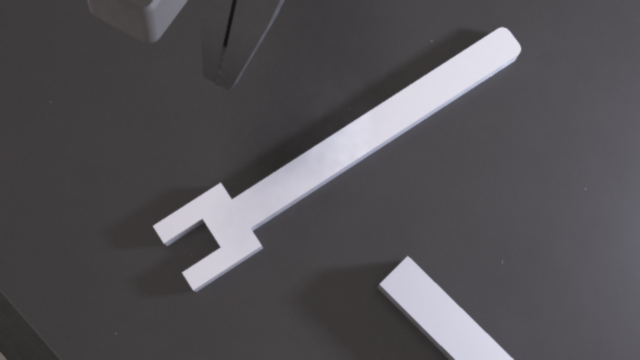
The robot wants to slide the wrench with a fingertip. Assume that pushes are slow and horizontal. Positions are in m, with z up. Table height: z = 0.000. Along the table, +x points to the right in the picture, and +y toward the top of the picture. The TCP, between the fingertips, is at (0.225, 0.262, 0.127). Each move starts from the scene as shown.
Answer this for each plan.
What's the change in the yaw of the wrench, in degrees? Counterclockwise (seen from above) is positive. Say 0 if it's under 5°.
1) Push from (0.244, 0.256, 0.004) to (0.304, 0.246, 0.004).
0
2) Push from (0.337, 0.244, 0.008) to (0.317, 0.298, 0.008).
21
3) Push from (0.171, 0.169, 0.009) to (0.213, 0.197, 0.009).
0
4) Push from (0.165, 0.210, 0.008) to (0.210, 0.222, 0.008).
0
